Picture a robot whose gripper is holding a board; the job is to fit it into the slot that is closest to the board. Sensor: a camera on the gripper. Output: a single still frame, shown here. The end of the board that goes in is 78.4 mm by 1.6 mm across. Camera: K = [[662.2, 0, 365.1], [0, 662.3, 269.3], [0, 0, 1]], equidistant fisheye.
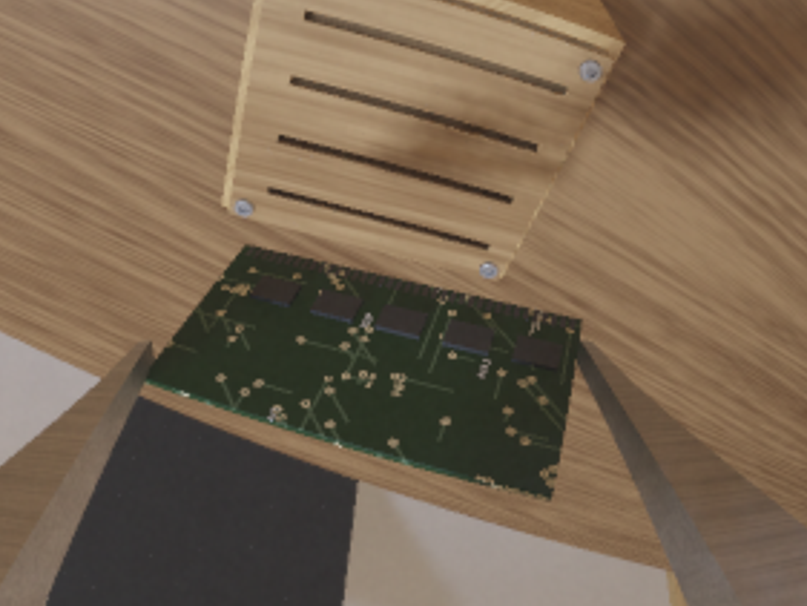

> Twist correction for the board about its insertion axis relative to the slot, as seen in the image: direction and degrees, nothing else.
clockwise 15.2°

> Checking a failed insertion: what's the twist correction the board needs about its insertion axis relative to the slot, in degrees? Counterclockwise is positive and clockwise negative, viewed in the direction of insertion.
-15.2°

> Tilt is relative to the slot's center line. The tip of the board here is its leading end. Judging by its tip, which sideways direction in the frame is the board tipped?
Right

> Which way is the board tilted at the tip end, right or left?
Right

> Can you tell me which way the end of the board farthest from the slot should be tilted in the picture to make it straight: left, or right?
Right

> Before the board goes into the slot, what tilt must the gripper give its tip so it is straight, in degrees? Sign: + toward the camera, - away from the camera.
+4.1°

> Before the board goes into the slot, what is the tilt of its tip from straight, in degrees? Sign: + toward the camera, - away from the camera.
-4.1°
